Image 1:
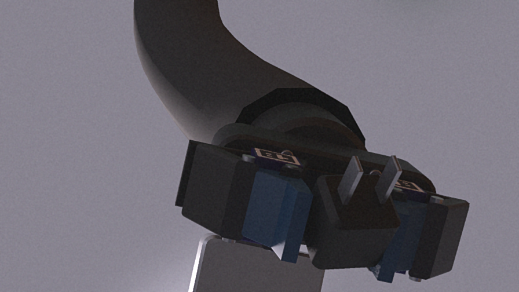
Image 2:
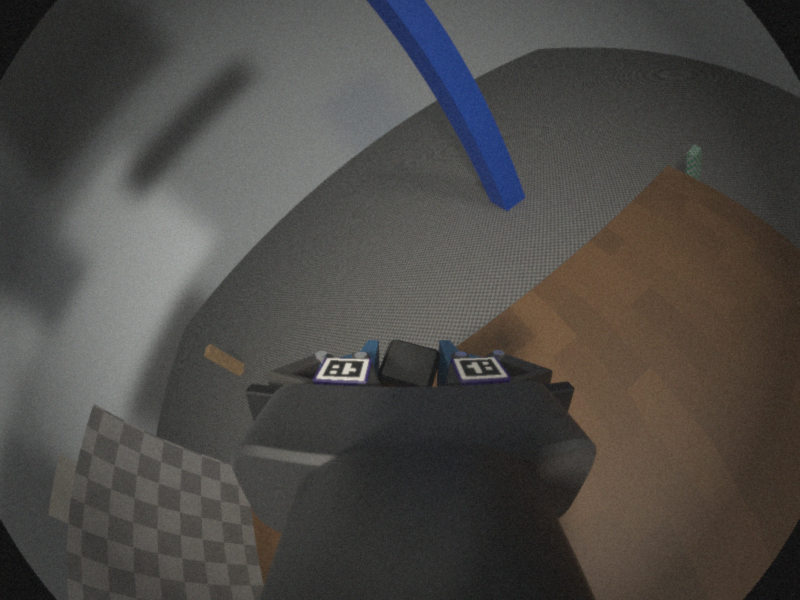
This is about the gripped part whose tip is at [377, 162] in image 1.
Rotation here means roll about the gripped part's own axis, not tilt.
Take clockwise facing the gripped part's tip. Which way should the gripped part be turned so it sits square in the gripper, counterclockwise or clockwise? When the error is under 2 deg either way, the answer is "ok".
Clockwise

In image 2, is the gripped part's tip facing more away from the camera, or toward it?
Away
